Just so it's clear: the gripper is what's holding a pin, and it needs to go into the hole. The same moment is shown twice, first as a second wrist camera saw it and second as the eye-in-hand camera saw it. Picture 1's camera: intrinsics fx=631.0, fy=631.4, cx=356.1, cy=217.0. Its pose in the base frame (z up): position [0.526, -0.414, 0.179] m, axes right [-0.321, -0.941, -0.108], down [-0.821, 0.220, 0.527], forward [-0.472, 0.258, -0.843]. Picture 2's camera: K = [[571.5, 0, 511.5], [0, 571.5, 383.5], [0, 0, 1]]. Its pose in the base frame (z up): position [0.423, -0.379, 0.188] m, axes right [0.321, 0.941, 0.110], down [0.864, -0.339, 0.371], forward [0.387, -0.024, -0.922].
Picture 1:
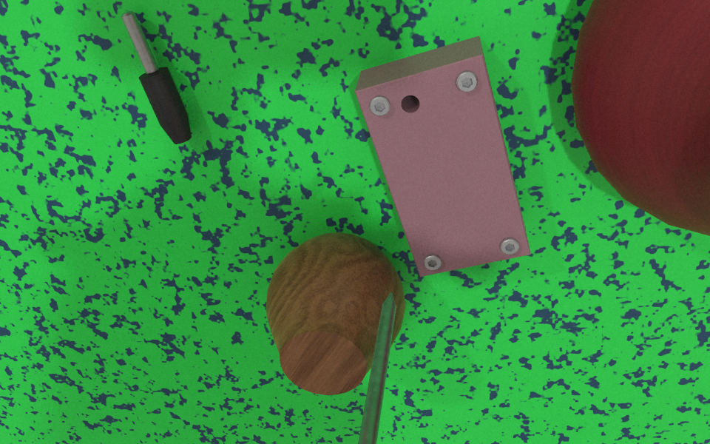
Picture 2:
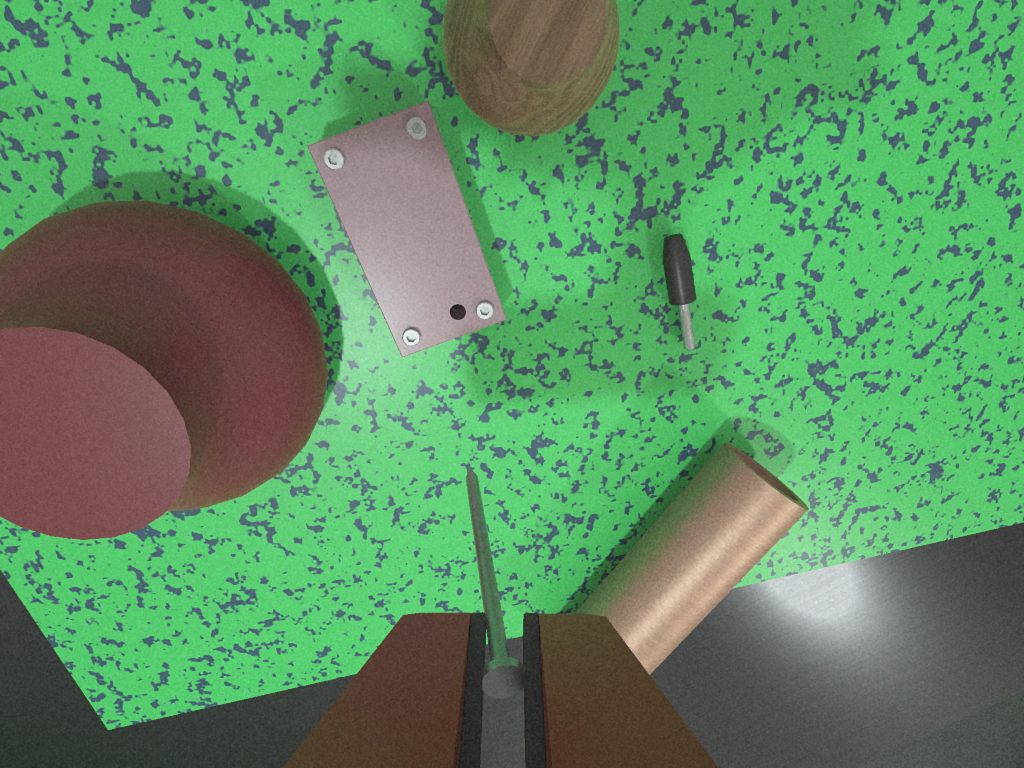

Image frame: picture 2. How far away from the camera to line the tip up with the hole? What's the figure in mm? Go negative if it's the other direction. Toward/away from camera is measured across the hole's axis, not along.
-4.4
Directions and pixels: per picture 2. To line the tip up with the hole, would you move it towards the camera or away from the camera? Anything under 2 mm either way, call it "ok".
towards
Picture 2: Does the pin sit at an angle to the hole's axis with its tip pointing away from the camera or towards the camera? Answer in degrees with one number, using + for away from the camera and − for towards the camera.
-0.6
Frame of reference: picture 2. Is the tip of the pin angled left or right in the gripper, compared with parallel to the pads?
left
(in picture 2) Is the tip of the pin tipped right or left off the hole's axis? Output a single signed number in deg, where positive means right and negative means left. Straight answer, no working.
-2.1
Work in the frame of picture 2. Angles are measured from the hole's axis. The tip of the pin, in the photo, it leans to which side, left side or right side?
left
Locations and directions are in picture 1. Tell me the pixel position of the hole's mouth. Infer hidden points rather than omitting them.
(410, 104)
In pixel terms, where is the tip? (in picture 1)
(391, 293)
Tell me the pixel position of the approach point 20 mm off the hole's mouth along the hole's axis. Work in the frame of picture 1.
(407, 135)
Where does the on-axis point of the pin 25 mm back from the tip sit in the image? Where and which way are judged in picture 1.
(370, 425)
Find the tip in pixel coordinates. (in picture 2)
(470, 468)
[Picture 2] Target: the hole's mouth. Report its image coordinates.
(457, 312)
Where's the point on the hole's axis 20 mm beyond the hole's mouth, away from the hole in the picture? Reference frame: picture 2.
(459, 330)
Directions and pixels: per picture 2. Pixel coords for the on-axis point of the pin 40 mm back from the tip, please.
(501, 664)
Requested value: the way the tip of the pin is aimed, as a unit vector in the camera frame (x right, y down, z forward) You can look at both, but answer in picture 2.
[-0.15, -0.38, 0.91]
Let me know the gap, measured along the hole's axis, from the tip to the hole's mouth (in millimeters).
86.7 mm
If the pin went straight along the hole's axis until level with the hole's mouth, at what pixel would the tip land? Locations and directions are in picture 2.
(458, 326)
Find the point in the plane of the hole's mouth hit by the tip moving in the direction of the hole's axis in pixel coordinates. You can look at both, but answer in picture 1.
(411, 88)
